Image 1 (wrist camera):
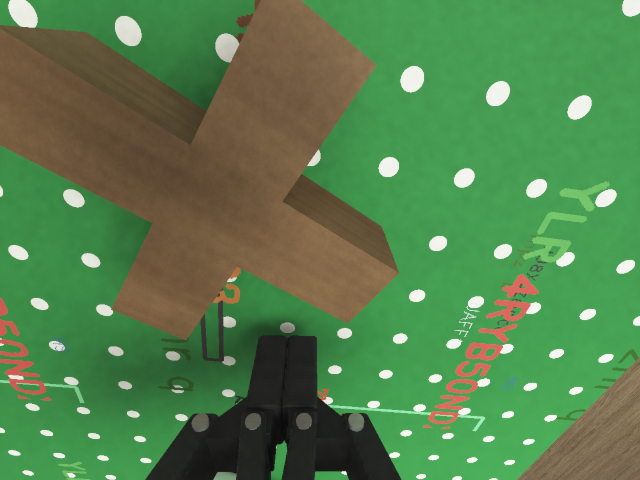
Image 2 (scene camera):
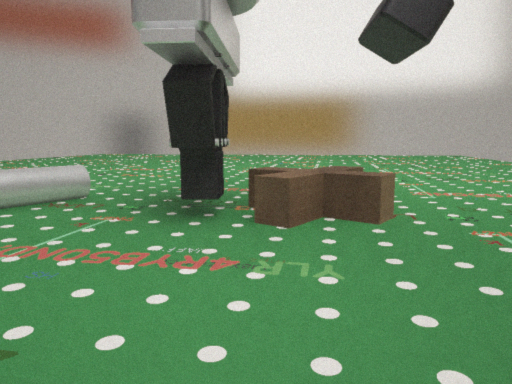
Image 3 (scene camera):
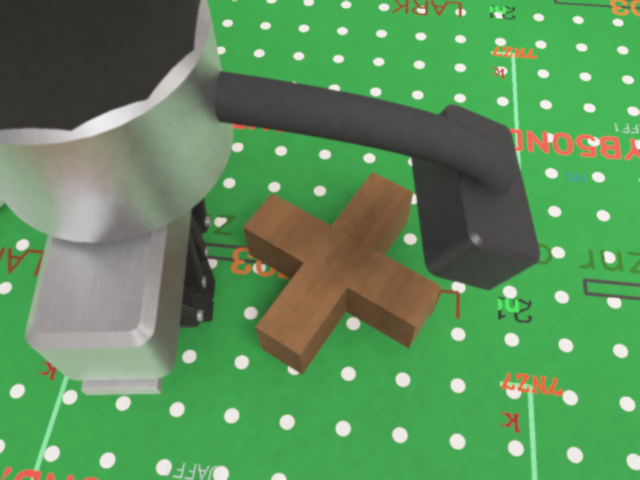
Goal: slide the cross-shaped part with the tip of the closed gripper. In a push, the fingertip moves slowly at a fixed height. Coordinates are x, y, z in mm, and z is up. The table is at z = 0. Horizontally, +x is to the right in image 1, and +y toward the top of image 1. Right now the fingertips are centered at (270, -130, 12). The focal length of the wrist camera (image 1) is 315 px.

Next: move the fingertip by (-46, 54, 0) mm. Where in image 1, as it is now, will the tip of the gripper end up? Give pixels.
(131, 238)

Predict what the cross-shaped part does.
It slides, and turns clockwise by about 40° (seen from above).

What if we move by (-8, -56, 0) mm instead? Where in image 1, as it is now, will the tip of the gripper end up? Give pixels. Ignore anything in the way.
(278, 431)
